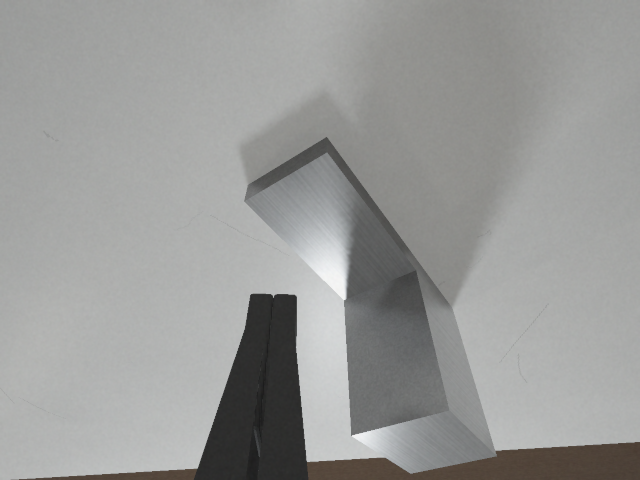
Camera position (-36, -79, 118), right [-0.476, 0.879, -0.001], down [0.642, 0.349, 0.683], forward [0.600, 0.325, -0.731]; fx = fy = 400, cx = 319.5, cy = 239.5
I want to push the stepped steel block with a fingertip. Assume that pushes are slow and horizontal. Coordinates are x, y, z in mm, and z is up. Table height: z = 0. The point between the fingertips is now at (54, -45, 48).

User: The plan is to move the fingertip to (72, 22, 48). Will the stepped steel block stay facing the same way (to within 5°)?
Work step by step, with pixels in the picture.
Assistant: The push goes from (274, 311) to (420, 389).
In the picture, it goes mostly right.
The center of mass is at (399, 338). Projected to the push's height, it's at (406, 384).
The push's line passes through the center of mass.
Pushing right, through the center of mass, slides it with almost no turn.
Answer: Yes

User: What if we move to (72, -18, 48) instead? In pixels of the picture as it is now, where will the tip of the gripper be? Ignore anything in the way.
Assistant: (326, 364)

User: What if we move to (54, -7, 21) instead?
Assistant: (375, 283)
